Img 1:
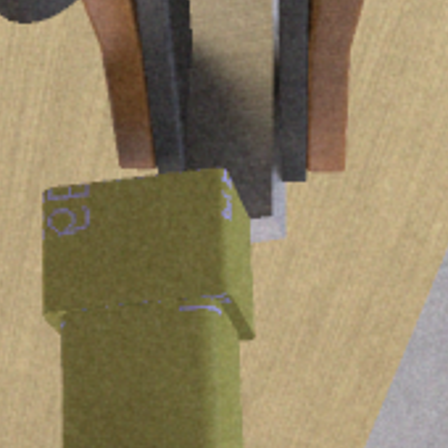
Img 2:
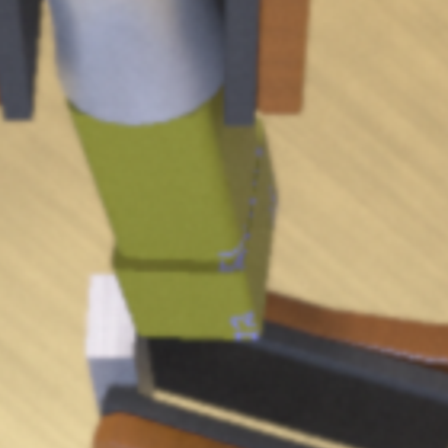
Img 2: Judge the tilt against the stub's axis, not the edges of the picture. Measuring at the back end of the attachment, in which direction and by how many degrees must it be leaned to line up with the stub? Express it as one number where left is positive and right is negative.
-6°

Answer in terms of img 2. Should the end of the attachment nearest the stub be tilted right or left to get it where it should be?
left

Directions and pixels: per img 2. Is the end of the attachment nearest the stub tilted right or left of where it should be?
right

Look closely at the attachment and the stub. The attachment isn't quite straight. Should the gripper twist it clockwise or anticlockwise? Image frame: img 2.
anticlockwise

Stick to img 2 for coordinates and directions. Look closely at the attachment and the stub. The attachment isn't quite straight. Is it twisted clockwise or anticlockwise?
clockwise

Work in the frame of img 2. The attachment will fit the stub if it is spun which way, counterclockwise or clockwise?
counterclockwise

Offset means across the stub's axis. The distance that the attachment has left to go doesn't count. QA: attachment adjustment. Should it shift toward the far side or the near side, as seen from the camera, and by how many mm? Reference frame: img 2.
Near side, 3.8 mm

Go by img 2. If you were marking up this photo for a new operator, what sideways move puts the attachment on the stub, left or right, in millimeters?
Left, 9.5 mm
